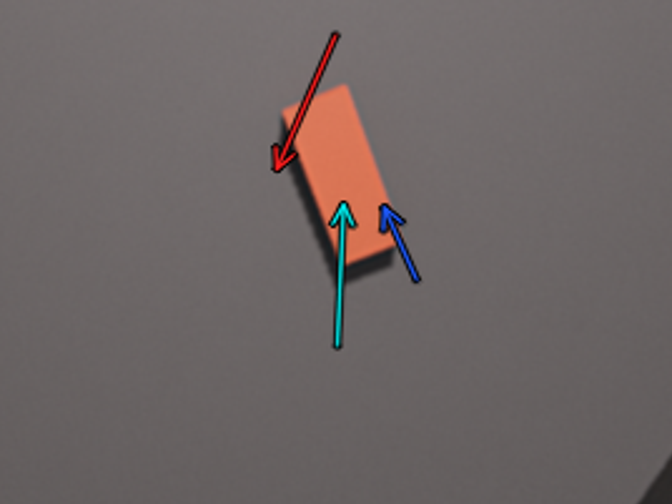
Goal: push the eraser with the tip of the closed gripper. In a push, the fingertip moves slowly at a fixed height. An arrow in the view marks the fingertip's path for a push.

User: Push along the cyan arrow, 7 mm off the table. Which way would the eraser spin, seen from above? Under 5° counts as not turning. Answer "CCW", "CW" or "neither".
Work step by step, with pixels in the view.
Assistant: The push goes from [337, 346] to [343, 204].
In the view, it goes mostly up.
The center of mass is at [342, 176].
The push's line passes through the center of mass.
Pushing up, through the center of mass, slides it with almost no turn.
Answer: neither
